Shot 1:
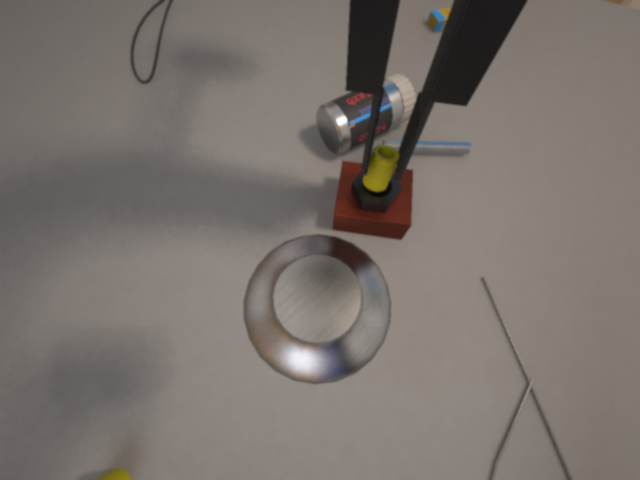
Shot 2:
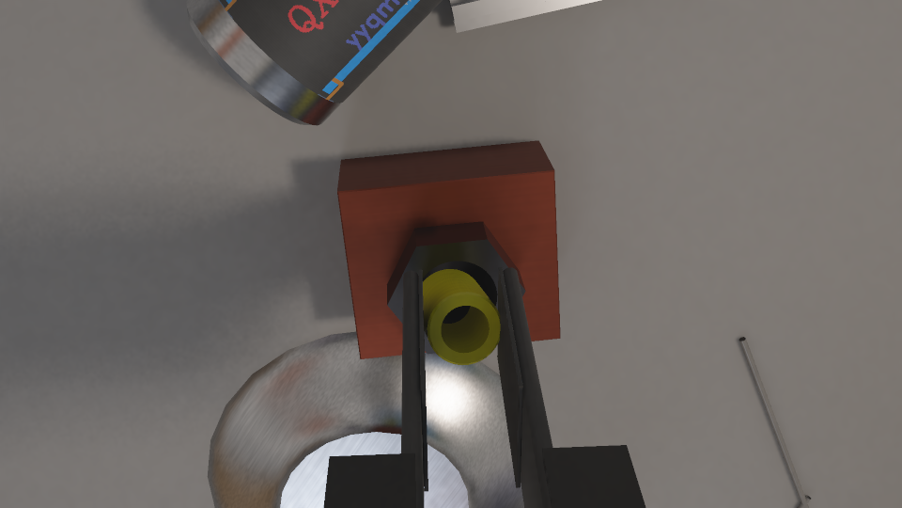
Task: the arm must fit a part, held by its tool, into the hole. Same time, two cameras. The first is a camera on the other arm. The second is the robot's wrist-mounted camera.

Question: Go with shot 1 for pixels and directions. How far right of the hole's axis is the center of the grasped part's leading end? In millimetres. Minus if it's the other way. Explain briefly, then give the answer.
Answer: Leading end at x=374, y=182, hole at x=377, y=184
Gap along the axis ≈ 2.0 mm
Pushed straight in, it lands at x=374, y=184
Its miss has a component of 3.0 px left
Scale that way ≈ 1.52 px/mm
Offset = 3.0 / 1.52 = 2.0 mm
=> -2.0
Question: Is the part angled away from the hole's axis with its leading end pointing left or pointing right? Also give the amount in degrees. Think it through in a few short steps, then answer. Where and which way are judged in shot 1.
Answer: Leading end at x=374, y=182
20 mm back along its center line: x=384, y=157
If it were straight, that would be at x=381, y=162
The difference has a component of 1.9 px right
At about 1.7 px/mm, that's 1.9 / 1.7 = 1.1 mm
Its rear end leans asin(1.1 / 20) = 3° that way, so its leading end points left
=> 3 deg left
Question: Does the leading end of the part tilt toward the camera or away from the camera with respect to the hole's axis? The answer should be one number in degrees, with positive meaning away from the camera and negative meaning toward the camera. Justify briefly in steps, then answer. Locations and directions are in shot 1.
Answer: If it were straight, the part would be seen about 37° from end-on
It's seen about 50° from end-on
Its rear end leans 50 - 37 = 13° away from the camera, so its leading end points toward the camera
=> -13
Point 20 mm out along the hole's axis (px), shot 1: x=383, y=165
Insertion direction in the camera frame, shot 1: [0.00, 0.40, 0.92]
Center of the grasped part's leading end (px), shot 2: x=449, y=302
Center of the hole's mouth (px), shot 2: x=456, y=298
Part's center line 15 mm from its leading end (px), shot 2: x=458, y=318
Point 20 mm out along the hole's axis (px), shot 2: x=463, y=339
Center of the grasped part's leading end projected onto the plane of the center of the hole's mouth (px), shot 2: x=448, y=298
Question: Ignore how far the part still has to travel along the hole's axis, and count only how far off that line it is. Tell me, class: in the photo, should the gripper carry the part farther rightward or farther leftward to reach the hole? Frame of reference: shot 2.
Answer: It should carry it farther rightward.
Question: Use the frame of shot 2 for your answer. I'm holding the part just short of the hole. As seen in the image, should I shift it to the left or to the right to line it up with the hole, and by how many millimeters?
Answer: To the right, 1.9 mm
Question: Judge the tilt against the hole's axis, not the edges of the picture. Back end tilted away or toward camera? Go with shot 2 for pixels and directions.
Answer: toward
